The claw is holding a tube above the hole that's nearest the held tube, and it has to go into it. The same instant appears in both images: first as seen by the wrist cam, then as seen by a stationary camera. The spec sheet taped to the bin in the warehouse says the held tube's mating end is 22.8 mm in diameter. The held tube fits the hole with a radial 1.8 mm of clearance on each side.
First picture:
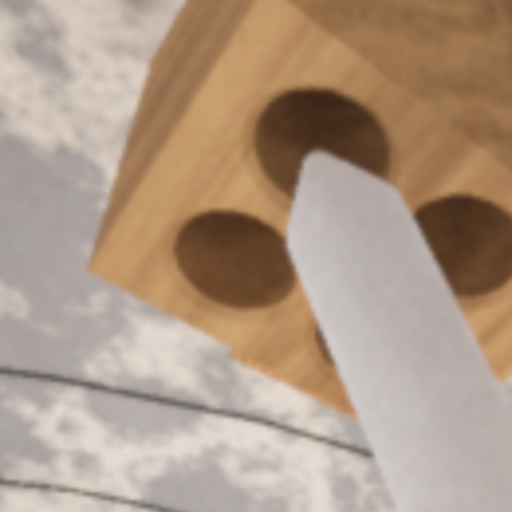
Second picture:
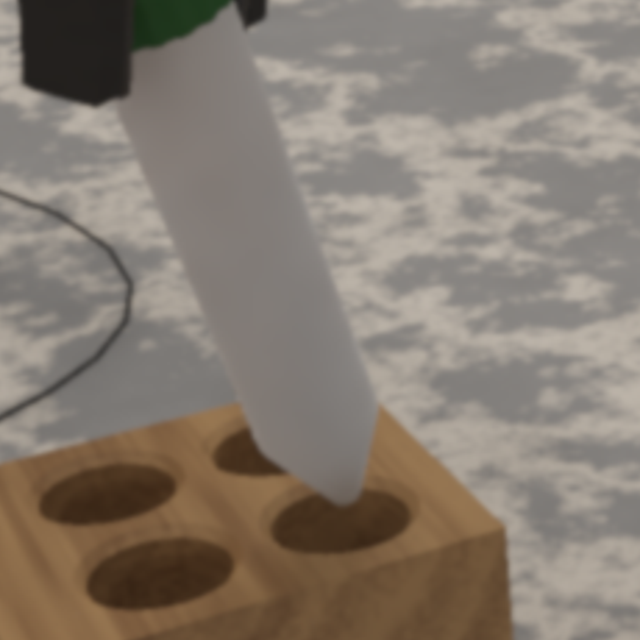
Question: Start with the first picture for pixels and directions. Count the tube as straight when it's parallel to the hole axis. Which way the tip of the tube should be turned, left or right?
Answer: It should be turned to the right.
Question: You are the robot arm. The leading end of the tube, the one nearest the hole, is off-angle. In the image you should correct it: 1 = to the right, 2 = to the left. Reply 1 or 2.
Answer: 1
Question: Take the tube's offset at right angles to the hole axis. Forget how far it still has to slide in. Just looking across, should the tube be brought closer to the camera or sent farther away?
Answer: farther away
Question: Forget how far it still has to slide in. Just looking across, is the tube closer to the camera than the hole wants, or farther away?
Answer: closer
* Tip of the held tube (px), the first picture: [317, 165]
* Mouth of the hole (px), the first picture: [321, 158]
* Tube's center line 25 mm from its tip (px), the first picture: [356, 247]
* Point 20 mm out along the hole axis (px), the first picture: [311, 226]
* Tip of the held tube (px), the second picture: [345, 493]
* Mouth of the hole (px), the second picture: [339, 512]
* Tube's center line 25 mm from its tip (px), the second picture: [310, 402]
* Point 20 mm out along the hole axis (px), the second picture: [330, 417]
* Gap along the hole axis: 4.4 mm
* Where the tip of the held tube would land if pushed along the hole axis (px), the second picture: [347, 513]
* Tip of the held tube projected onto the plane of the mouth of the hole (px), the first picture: [320, 150]
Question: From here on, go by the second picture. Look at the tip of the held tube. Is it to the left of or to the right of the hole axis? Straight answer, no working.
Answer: Right
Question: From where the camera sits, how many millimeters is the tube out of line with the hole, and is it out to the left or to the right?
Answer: 1.4 mm, to the right
